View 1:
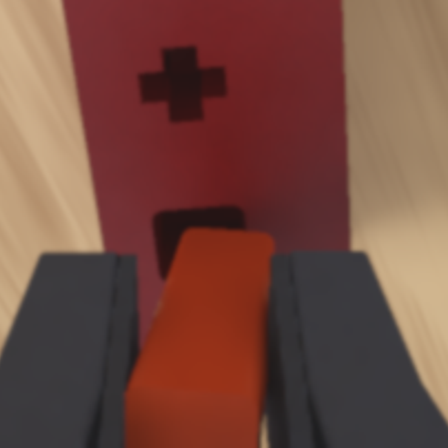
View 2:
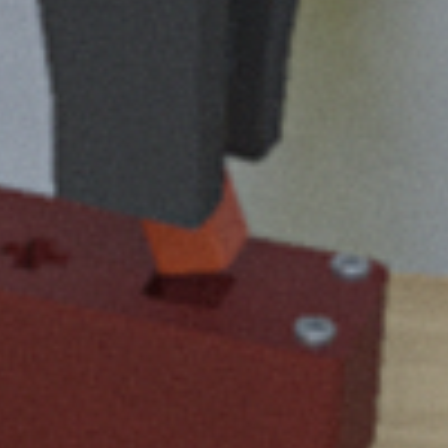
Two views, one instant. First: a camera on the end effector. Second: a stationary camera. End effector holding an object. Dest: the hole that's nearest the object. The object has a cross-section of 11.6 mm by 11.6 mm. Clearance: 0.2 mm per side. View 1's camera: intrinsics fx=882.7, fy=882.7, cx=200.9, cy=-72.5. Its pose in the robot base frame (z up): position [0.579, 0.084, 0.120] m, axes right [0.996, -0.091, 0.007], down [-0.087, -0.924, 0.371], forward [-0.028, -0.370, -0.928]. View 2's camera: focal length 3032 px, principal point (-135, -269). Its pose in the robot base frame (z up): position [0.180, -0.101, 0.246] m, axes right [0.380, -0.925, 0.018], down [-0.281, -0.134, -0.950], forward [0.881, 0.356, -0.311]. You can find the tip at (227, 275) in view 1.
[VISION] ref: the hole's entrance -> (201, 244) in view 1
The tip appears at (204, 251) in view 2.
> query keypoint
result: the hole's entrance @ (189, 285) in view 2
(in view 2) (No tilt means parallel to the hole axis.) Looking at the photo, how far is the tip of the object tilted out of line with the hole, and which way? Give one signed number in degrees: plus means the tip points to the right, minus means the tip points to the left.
21°
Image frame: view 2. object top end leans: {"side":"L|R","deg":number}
{"side":"L","deg":21}
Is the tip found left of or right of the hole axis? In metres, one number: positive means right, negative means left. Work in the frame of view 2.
0.0020
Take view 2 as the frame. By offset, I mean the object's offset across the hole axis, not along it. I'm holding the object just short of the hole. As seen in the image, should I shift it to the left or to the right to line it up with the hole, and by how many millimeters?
To the left, 2.0 mm
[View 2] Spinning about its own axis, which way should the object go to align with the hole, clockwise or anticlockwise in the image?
It should go anticlockwise.
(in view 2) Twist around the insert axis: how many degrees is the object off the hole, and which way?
5°, clockwise
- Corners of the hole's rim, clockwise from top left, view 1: (149, 211), (244, 203), (250, 277), (160, 284)
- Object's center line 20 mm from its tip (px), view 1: (209, 359)
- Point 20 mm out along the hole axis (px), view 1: (202, 374)
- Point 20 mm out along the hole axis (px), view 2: (196, 163)
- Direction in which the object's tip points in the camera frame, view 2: [0.34, 0.91, 0.25]
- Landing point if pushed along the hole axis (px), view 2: (203, 277)
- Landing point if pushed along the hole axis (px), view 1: (226, 250)
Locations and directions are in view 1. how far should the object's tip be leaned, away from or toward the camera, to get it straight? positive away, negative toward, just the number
-20°
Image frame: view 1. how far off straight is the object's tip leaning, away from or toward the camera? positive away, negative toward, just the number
+20°
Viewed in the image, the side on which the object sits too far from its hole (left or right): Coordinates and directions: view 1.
Right
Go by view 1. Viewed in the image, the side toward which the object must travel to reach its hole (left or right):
Left
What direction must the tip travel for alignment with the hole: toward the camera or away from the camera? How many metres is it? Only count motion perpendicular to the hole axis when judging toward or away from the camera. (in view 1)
0.0010 m toward
